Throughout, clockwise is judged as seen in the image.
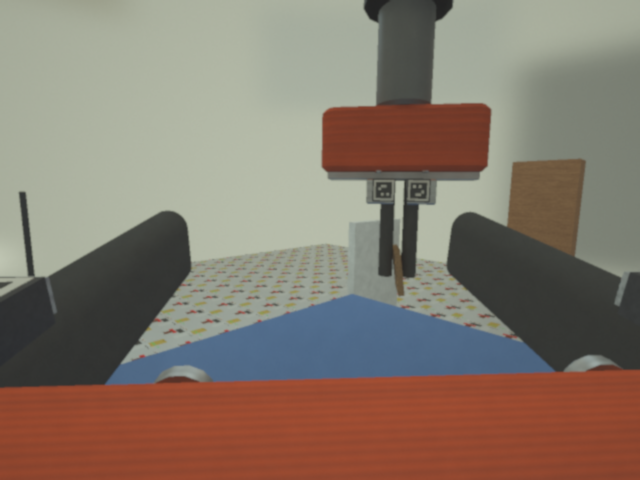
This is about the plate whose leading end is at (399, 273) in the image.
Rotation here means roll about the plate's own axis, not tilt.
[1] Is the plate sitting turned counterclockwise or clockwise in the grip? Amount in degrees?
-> 7.7 degrees counterclockwise
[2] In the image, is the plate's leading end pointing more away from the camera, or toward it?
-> Toward
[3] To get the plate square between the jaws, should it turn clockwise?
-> Yes
